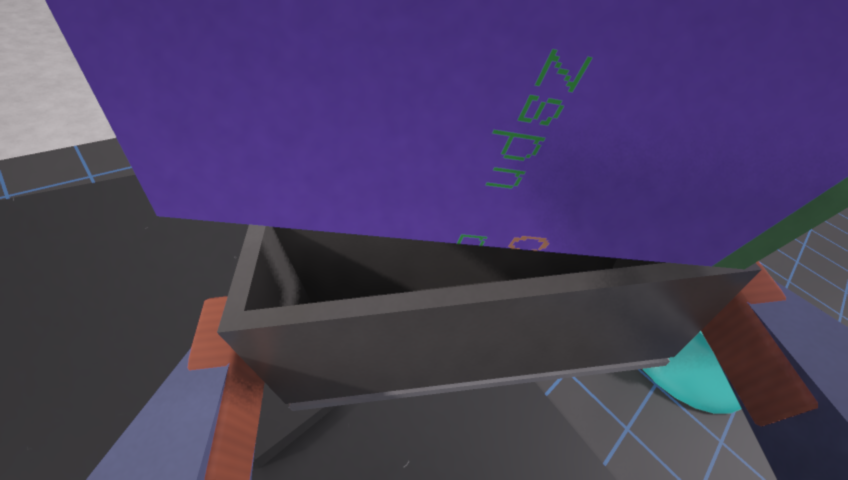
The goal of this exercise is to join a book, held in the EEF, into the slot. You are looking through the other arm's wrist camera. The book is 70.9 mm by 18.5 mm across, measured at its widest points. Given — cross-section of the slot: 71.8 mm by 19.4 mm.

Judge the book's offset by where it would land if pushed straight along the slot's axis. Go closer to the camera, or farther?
Farther.
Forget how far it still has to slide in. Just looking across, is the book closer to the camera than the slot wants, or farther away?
closer
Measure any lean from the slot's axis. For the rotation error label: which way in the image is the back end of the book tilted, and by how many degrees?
Right, 16°
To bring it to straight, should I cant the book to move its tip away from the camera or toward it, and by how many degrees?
Tip toward the camera, 2°
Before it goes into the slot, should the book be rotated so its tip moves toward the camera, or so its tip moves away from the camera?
It should be rotated so its tip moves toward the camera.
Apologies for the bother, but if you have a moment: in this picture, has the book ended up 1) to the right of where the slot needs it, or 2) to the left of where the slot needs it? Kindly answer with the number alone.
1
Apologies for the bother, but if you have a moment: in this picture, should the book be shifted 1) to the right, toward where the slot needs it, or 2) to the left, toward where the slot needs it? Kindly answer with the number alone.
2
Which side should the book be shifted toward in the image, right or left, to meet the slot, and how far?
Left, 1.0 mm
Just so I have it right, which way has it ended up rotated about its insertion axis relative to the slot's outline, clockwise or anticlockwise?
Clockwise
